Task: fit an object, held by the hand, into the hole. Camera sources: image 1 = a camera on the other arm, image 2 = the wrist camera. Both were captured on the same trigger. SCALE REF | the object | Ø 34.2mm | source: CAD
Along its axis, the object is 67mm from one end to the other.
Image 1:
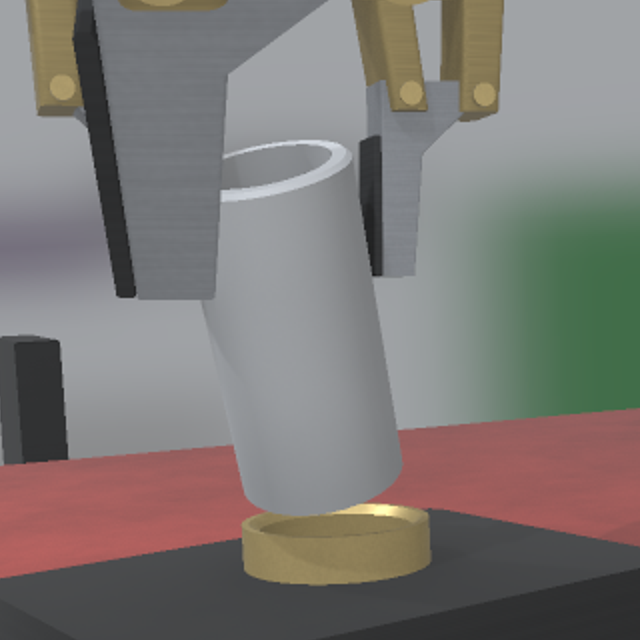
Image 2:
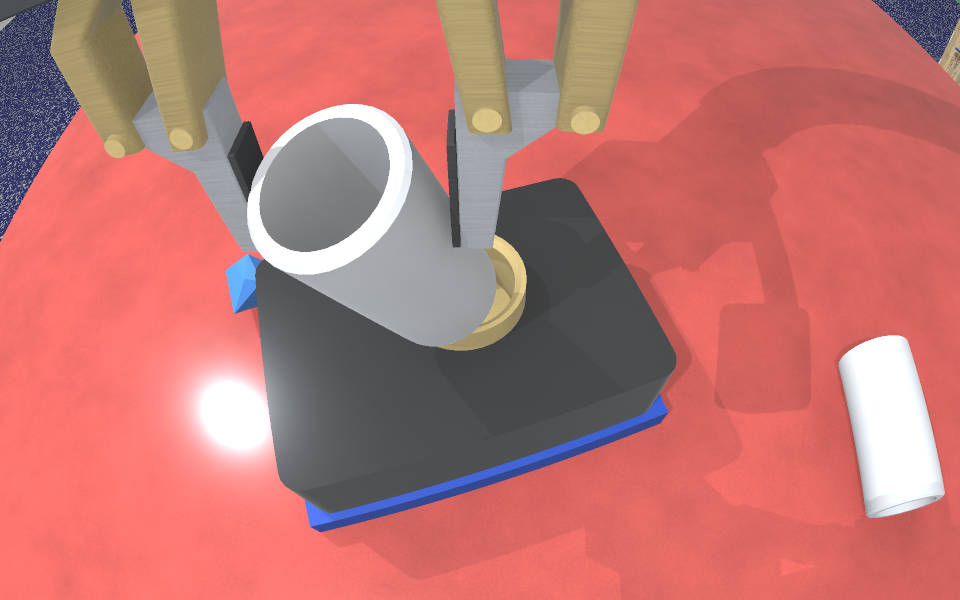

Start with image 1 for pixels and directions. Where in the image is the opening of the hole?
[334, 519]
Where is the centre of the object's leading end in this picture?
[322, 473]
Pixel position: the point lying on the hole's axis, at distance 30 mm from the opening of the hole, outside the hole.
[328, 385]
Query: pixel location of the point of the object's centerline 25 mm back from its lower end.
[301, 366]
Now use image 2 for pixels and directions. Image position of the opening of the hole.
[460, 277]
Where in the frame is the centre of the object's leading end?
[437, 287]
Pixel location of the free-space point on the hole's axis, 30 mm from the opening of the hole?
[453, 213]
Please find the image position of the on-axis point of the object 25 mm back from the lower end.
[406, 258]
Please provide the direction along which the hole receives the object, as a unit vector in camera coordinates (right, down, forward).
[0.04, 0.56, 0.83]
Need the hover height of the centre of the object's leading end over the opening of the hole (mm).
12 mm
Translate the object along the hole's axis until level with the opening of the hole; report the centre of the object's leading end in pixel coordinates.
[442, 311]
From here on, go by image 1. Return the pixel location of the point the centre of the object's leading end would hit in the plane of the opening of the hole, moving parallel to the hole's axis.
[325, 531]
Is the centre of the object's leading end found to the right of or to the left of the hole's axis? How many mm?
left, 2 mm
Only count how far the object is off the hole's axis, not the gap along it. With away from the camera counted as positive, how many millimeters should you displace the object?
13 mm
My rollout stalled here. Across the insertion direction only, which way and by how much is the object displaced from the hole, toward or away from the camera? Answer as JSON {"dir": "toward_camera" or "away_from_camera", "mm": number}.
{"dir": "toward_camera", "mm": 13}
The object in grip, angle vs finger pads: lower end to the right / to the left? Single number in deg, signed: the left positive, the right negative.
-14
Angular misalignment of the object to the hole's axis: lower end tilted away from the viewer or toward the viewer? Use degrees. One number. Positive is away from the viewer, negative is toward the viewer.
20
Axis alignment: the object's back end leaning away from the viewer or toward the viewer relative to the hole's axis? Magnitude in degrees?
toward, 20 deg
